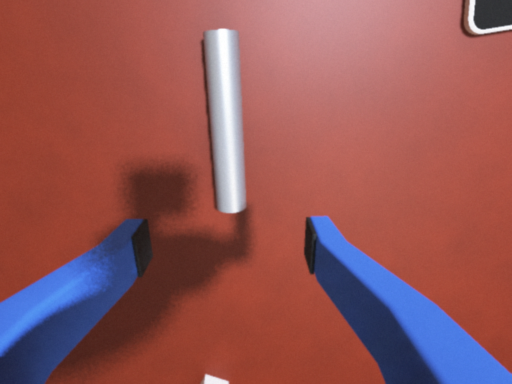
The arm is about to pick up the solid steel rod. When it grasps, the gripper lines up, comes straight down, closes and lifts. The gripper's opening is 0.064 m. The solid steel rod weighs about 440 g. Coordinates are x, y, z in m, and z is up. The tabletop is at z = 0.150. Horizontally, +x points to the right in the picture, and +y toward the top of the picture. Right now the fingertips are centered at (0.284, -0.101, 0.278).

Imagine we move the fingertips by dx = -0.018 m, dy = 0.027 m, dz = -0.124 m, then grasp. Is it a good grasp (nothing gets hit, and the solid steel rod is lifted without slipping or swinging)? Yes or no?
Yes

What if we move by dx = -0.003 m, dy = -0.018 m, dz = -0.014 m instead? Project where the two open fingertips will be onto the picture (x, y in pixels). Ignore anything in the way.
(157, 257) and (291, 255)

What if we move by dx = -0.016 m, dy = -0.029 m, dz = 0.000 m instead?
(122, 295) and (265, 292)
